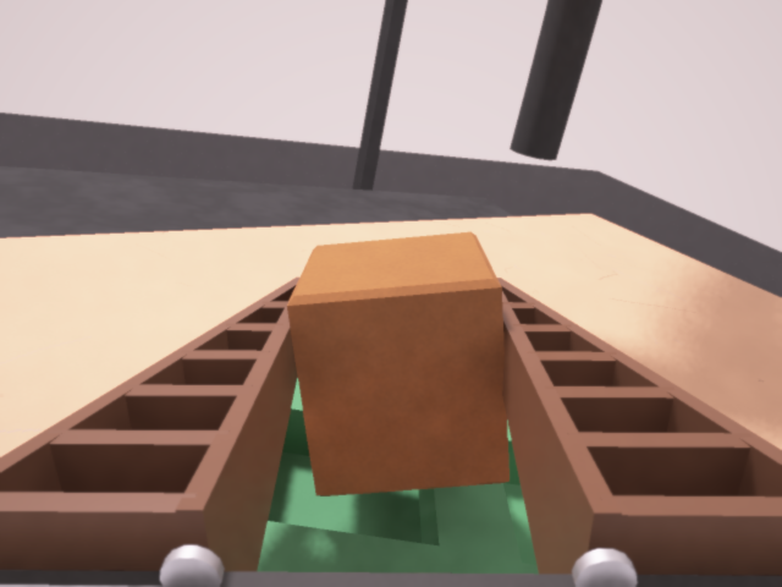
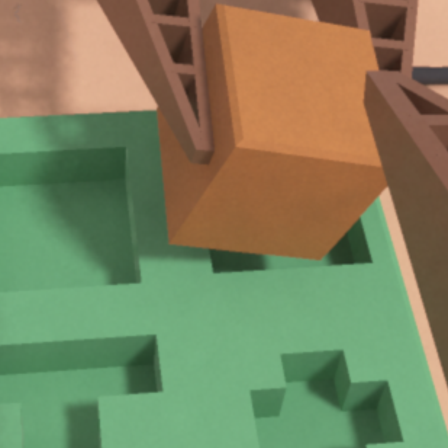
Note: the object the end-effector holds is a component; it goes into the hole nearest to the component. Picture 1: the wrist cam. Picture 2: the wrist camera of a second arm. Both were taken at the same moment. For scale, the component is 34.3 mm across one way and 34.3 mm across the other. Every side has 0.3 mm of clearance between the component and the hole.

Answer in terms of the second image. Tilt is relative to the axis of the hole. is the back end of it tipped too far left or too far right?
right
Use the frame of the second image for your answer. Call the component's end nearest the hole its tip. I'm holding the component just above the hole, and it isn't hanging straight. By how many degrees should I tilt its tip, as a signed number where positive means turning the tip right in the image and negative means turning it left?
17.2°
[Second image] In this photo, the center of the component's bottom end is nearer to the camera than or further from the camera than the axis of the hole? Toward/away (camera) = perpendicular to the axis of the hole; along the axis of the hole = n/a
Nearer
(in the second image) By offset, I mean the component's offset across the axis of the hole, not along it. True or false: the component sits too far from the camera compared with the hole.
False
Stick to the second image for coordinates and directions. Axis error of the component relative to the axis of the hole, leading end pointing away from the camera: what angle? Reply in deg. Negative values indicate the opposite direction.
0.3
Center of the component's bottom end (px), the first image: (410, 441)
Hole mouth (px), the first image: (349, 468)
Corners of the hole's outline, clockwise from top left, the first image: (278, 406), (428, 430), (439, 545), (247, 518)
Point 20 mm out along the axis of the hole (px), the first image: (367, 386)
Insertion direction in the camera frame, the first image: [-0.19, 0.90, 0.40]
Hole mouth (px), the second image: (279, 202)
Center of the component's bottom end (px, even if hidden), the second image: (234, 185)
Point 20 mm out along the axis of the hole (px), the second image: (290, 146)
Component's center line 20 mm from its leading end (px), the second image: (271, 134)
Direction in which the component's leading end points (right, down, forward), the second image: [-0.31, 0.58, 0.75]
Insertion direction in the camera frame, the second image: [-0.03, 0.67, 0.75]
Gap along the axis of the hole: 8 mm
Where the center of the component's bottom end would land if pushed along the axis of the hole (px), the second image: (231, 208)
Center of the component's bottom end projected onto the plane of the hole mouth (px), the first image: (402, 474)
